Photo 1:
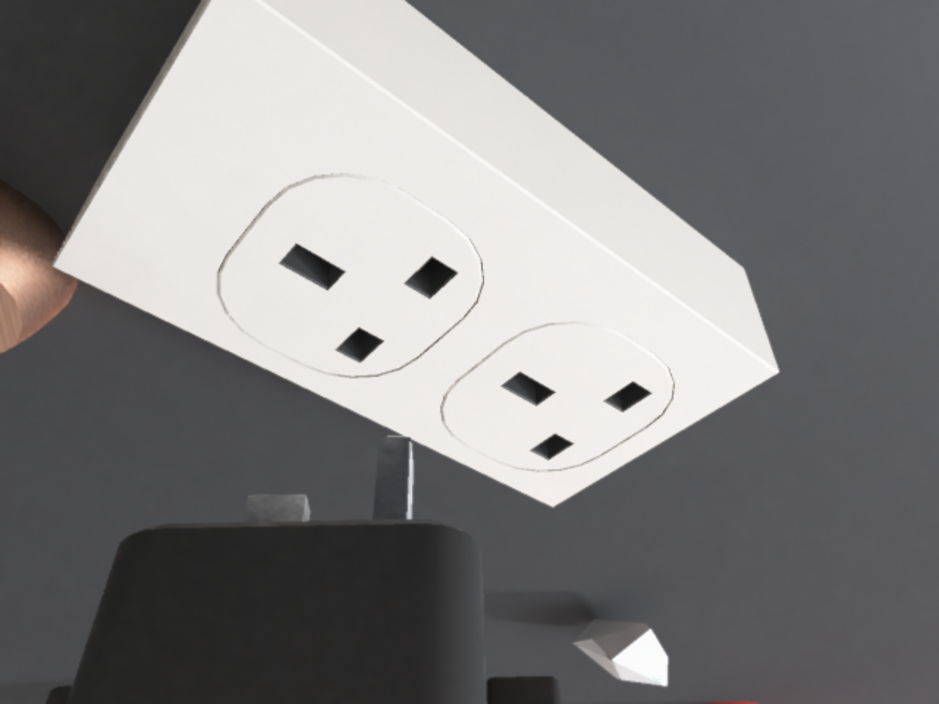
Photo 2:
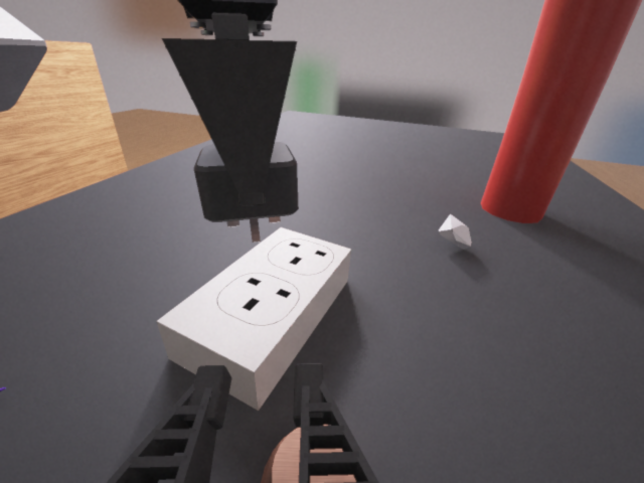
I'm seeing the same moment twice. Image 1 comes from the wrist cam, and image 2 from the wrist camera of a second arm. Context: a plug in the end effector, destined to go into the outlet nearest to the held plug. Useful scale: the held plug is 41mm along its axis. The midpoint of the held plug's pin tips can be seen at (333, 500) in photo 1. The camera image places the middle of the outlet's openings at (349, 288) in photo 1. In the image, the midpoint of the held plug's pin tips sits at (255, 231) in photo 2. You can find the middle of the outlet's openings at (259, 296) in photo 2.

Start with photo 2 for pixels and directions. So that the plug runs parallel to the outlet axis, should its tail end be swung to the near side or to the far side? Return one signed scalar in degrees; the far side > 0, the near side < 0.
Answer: -1

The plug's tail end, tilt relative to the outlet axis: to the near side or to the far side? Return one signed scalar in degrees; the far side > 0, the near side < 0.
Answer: 1

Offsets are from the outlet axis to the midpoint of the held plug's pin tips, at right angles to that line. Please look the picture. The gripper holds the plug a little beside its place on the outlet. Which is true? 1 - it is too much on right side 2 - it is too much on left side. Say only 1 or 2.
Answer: 1

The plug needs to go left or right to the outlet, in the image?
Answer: Left

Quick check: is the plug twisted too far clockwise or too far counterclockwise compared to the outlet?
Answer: counterclockwise

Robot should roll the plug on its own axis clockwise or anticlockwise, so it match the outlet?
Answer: clockwise

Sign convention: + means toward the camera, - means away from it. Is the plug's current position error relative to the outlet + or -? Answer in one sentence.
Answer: The error is -.

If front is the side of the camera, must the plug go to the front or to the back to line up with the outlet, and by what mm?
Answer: To the front, 2.3 mm.

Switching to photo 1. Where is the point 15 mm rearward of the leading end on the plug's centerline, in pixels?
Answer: (321, 599)

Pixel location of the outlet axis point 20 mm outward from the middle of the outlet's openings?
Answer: (336, 374)

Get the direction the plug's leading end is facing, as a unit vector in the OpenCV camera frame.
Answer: [-0.02, -0.70, 0.71]

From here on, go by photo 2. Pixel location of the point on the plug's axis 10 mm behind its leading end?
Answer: (253, 214)

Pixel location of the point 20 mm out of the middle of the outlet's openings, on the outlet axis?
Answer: (256, 269)

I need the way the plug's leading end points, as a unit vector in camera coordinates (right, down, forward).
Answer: [-0.01, 0.86, 0.51]

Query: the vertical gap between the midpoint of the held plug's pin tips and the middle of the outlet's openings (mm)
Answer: 42.8

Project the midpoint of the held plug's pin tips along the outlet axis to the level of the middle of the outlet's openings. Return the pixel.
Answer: (259, 293)

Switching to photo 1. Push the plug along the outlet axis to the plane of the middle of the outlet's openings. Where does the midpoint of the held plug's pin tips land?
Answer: (362, 291)

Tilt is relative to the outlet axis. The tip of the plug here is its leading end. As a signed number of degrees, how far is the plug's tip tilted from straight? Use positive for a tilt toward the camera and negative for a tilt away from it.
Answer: -3°

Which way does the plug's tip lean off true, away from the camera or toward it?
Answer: Away
